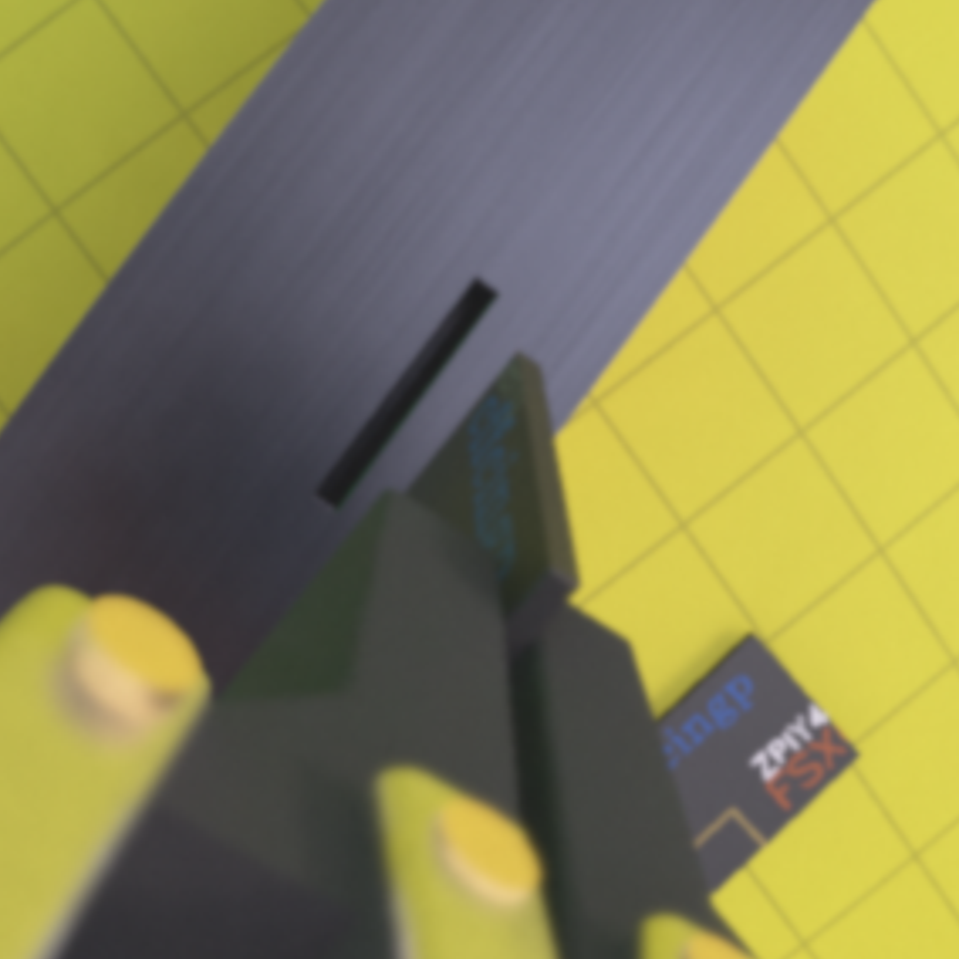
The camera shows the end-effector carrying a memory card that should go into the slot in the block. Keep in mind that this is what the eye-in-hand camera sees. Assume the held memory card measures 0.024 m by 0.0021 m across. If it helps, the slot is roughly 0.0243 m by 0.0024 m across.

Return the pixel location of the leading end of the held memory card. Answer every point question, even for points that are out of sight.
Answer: (428, 482)
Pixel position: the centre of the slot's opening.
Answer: (406, 394)
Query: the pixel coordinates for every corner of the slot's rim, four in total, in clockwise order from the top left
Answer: (476, 277), (498, 293), (335, 510), (314, 494)
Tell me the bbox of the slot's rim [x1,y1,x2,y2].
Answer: [314, 277, 498, 510]
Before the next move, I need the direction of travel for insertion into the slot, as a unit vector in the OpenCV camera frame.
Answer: [-0.11, -0.07, 0.99]
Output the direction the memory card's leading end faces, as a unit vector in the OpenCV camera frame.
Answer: [0.00, -0.39, 0.92]
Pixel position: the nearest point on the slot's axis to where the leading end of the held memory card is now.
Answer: (448, 417)
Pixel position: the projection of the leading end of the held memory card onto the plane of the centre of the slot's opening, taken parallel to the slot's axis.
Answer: (390, 446)
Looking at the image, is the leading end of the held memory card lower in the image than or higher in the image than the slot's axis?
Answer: Lower
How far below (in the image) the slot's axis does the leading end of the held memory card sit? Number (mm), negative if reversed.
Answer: 4.7
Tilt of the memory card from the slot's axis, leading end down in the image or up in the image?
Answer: Up
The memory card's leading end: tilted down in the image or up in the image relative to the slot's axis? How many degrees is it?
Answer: 19° up
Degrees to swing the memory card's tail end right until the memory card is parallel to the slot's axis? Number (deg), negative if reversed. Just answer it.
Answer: 6
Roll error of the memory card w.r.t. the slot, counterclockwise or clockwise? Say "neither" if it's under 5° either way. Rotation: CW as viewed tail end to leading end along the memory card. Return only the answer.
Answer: neither
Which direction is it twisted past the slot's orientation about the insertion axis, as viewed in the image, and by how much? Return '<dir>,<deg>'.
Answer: counterclockwise,2
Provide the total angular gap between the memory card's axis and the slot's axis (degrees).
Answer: 20
